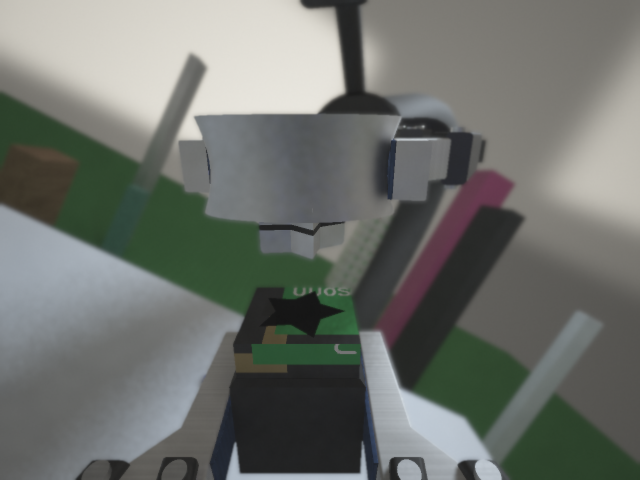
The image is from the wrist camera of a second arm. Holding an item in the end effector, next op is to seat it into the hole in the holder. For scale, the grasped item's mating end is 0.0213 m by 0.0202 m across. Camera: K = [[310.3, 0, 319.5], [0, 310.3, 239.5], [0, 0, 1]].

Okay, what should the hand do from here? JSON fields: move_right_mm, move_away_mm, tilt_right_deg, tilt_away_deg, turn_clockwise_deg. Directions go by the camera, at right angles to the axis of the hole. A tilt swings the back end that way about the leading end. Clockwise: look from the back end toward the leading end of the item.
{"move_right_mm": -0.4, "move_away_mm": -0.2, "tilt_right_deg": 0, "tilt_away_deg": 0, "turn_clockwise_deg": 0}

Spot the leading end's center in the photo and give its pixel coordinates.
x=300, y=244

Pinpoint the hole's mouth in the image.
x=300, y=311

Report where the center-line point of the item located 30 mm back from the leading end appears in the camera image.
x=298, y=118

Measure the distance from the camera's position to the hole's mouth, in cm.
8.8 cm

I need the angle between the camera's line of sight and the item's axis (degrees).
70.4 degrees

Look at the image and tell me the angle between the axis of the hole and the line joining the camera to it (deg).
58.4 degrees

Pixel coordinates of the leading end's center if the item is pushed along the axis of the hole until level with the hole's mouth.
x=302, y=310

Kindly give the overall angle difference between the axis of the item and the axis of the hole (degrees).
0.1 degrees
